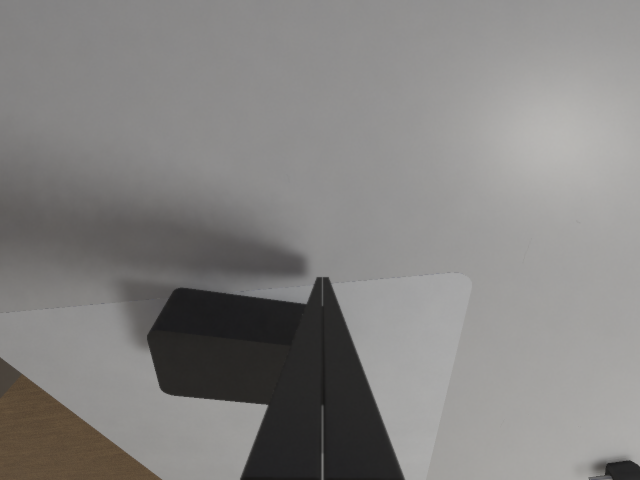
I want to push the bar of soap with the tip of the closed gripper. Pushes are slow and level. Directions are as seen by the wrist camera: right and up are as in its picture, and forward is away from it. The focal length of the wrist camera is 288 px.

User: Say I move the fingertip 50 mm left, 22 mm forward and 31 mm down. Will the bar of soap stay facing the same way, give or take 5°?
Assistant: No.

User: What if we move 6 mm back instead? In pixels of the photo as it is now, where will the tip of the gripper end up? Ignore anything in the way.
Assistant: [322, 287]

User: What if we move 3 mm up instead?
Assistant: [322, 279]
